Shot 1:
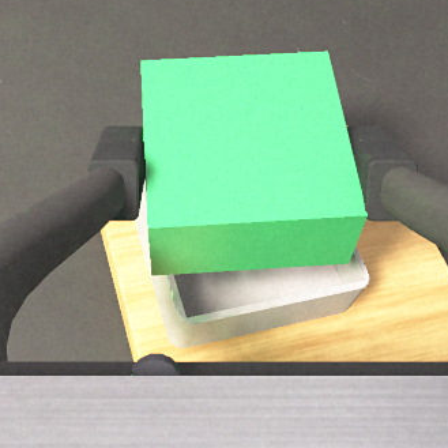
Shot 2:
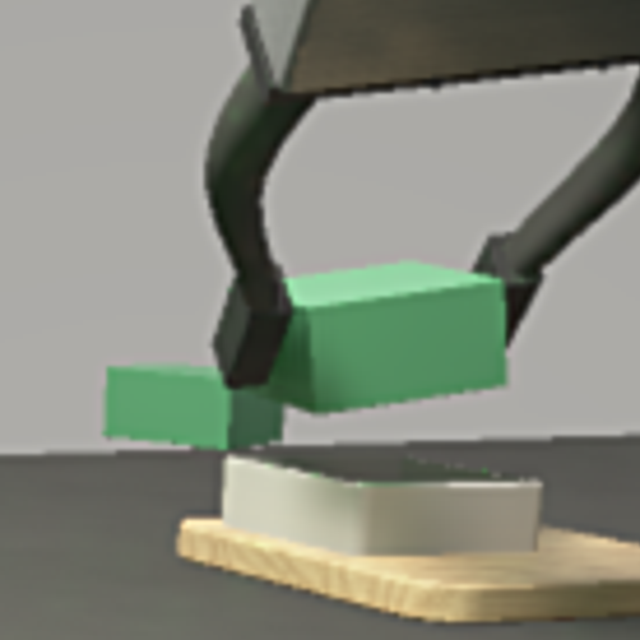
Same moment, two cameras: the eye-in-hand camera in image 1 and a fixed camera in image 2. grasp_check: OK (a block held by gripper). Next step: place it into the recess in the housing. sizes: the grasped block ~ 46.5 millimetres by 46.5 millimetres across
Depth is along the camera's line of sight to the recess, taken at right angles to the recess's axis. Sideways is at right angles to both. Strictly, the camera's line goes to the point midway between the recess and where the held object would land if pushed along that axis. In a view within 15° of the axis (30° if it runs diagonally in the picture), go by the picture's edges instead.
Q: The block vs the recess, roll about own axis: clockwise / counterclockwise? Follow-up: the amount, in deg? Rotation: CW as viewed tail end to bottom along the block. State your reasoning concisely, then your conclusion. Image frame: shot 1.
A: Across its bottom, its midline runs from (147, 190) to (330, 180)
Matched to the recess, that would run from (150, 208) to (324, 163)
So it's rolled about 13° clockwise
So: 13 degrees clockwise
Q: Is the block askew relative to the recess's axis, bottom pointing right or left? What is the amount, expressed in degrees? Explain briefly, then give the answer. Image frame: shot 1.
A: Bottom at (239, 185)
20 mm back along its center line: (244, 140)
If it were straight, that would be at (258, 137)
The difference has a component of 11.9 px left
At about 4.32 px/mm, that's 11.9 / 4.32 = 2.8 mm
Its tail end leans asin(2.8 / 20) = 8° that way, so its bottom points right
So: 8 degrees right
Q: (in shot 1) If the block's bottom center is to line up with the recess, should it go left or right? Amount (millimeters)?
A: 4.9 mm right
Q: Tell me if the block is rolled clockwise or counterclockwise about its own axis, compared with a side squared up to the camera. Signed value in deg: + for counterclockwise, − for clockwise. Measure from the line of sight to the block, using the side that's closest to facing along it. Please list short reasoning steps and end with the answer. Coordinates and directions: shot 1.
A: Across its bottom, its midline runs from (147, 190) to (330, 180)
Square to the camera, that would run from (149, 174) to (332, 196)
So it's rolled about 12° counterclockwise
So: 12
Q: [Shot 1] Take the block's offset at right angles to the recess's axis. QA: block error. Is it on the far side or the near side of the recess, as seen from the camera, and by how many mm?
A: Near side, 5.7 mm
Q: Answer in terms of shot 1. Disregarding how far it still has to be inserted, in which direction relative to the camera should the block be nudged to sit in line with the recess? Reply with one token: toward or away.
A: away
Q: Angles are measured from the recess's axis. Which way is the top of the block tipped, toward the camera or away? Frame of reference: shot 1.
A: toward
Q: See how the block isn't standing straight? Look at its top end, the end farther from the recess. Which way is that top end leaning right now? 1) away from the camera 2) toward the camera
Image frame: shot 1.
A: 2
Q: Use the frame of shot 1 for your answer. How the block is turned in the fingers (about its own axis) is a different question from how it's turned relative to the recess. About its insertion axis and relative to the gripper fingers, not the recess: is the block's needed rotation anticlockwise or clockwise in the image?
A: clockwise
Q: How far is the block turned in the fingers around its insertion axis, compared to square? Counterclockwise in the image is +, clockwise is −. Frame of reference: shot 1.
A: 4°
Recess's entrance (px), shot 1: (247, 214)
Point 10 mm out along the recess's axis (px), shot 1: (256, 194)
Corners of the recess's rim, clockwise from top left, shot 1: (136, 153), (296, 131), (366, 280), (186, 317)
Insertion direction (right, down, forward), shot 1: [-0.17, 0.62, 0.76]
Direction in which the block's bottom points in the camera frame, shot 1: [0.00, 0.60, 0.80]
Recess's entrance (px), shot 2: (383, 469)
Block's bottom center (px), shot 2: (368, 387)
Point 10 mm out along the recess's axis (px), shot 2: (387, 425)
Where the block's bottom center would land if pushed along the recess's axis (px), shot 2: (362, 470)
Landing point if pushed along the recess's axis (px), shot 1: (224, 223)
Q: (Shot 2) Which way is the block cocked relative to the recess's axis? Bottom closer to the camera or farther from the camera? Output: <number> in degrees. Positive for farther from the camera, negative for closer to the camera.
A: 6
